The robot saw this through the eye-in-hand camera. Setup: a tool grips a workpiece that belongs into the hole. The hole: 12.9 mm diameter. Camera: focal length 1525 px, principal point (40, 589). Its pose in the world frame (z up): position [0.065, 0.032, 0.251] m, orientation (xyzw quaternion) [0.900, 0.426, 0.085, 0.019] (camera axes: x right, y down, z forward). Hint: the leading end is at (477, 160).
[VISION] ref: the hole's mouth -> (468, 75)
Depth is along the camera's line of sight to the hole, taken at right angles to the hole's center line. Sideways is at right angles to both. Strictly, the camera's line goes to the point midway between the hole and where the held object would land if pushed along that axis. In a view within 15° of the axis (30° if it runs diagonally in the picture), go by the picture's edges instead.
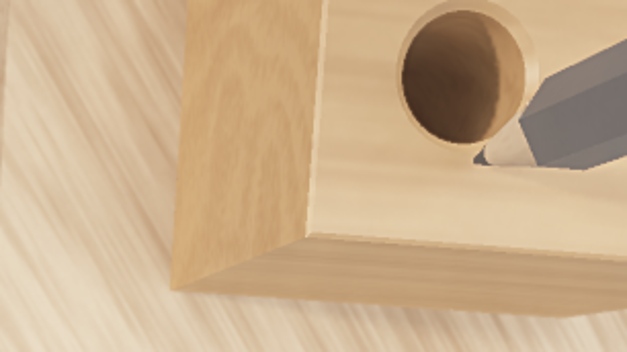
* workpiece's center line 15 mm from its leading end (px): (548, 131)
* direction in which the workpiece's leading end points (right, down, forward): [-0.14, -0.11, 0.98]
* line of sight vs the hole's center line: 26°
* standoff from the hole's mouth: 1.2 mm
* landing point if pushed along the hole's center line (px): (472, 162)
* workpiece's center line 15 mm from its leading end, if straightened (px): (548, 131)
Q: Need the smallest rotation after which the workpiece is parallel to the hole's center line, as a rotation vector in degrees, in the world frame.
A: [0, 0, 0]
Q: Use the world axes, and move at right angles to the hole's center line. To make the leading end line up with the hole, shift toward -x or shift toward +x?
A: -x
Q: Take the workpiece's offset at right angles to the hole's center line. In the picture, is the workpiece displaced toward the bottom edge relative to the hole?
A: Yes
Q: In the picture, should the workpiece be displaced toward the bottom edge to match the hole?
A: No
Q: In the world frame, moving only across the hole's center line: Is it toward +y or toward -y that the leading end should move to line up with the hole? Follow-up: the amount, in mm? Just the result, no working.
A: 4.7 mm +y
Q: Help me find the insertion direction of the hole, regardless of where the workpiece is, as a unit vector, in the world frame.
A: [0.00, 0.00, -1.00]
